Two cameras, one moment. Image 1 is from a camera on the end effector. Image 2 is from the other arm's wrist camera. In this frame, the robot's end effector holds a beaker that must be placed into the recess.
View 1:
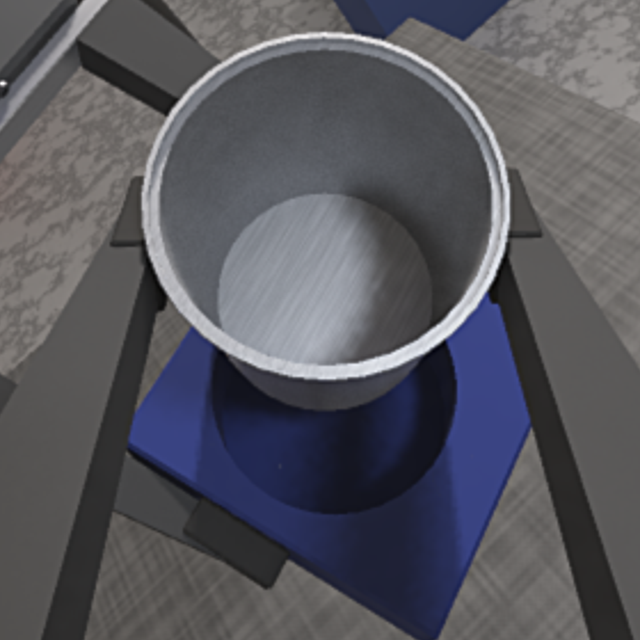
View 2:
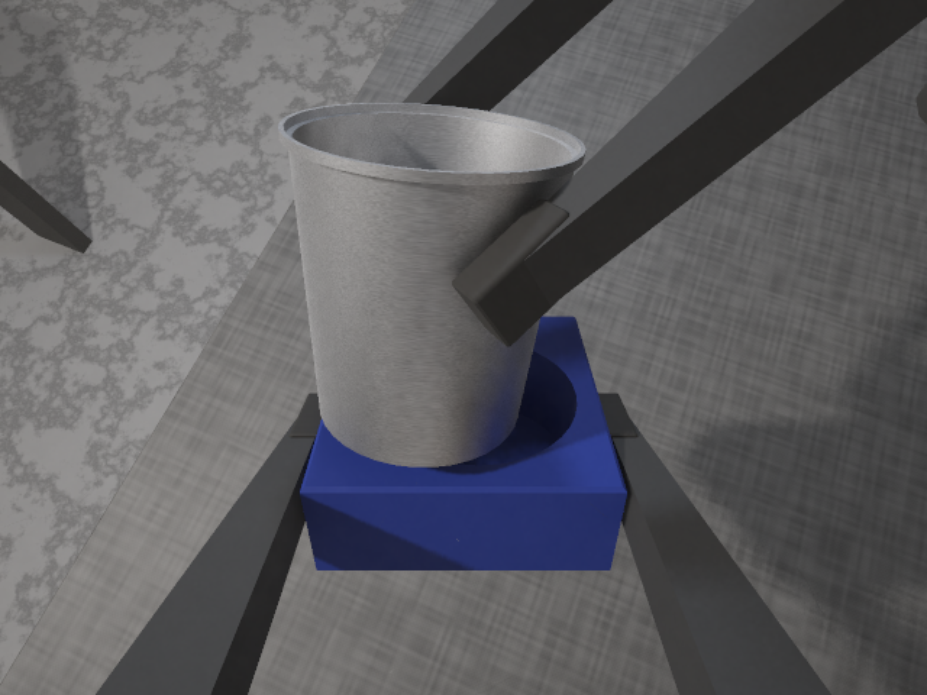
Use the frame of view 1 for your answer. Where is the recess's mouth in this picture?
(333, 383)
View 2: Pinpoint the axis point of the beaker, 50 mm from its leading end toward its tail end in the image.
(429, 220)
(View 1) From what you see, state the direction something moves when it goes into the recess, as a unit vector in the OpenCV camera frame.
[0.01, 0.51, 0.86]
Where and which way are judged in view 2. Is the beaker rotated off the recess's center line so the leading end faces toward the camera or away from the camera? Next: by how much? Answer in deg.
toward, 3°
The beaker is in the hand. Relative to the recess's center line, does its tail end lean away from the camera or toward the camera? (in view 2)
away
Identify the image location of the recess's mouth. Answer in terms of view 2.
(476, 393)
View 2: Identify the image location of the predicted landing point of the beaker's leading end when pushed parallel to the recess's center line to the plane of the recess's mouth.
(421, 418)
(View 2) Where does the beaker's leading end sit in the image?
(420, 400)
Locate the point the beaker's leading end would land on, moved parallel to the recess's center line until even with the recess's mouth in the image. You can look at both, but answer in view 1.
(325, 305)
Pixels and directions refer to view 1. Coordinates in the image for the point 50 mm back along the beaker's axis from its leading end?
(325, 228)
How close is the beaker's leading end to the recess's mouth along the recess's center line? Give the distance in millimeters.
6.7 mm
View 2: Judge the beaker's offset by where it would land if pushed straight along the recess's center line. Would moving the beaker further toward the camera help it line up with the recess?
No
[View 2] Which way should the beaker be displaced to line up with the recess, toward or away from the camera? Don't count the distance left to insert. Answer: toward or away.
away
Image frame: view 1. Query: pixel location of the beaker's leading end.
(325, 295)
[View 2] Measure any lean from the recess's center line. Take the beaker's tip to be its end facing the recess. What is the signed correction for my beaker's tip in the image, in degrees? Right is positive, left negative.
5°
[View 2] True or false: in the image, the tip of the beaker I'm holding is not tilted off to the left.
False
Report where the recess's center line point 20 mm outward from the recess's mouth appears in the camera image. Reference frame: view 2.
(477, 336)
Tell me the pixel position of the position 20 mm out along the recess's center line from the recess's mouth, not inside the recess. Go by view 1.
(334, 357)
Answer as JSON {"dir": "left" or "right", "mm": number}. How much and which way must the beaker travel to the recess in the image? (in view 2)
{"dir": "right", "mm": 15.8}
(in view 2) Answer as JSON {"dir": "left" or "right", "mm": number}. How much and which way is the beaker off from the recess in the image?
{"dir": "left", "mm": 15.8}
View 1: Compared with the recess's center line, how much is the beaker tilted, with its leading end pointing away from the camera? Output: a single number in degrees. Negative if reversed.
+6
